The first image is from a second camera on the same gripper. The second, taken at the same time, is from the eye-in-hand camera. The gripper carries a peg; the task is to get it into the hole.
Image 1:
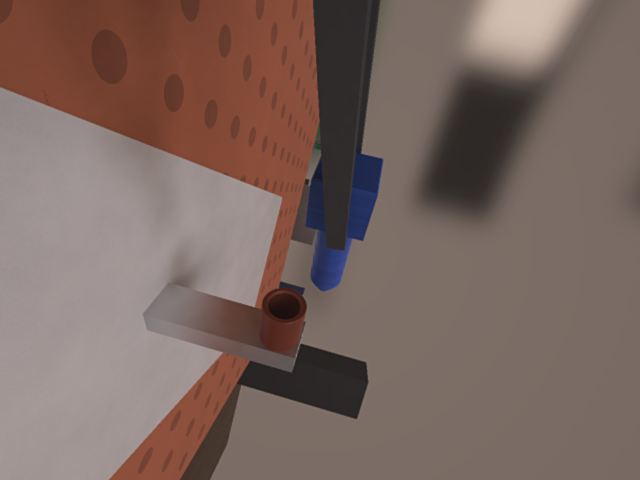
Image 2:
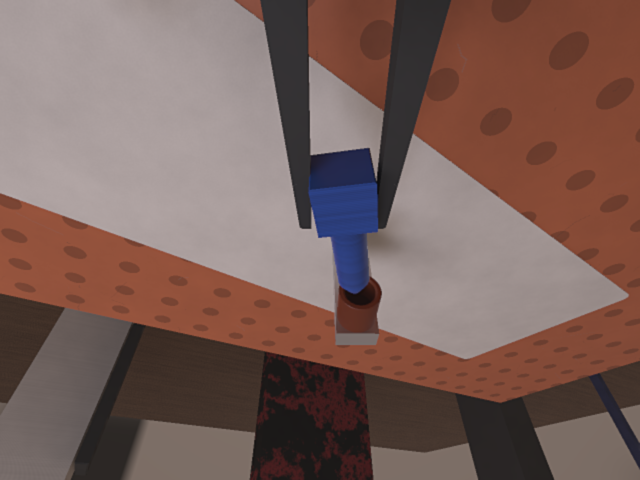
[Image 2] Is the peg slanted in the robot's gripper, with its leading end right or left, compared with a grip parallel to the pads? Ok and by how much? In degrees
Right, 8°
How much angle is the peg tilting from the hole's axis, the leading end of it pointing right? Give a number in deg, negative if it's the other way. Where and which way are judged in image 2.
8
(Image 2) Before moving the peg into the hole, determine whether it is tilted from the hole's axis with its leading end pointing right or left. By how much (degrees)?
Right, 8°
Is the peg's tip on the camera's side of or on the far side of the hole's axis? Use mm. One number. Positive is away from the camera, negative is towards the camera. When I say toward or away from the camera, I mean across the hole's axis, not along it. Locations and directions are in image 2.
-19
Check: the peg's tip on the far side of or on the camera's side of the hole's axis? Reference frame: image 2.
Camera's side
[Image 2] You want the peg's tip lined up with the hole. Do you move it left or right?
Right
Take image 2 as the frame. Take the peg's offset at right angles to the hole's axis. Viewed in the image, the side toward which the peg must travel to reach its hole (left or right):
Right
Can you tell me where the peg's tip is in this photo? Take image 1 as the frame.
(323, 286)
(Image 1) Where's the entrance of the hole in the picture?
(284, 304)
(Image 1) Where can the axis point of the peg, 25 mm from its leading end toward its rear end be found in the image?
(330, 253)
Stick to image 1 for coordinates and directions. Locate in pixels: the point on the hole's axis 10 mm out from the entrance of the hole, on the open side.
(286, 292)
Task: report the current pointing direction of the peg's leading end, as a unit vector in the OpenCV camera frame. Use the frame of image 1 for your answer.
[-0.12, 0.67, 0.73]
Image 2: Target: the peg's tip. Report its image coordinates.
(354, 288)
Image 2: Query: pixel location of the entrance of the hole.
(360, 290)
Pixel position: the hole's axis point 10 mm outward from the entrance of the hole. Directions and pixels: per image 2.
(361, 280)
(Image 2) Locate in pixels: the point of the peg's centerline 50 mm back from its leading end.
(345, 209)
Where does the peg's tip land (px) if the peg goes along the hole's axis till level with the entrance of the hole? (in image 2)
(350, 319)
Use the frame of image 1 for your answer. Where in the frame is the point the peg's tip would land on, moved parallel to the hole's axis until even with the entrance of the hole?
(313, 323)
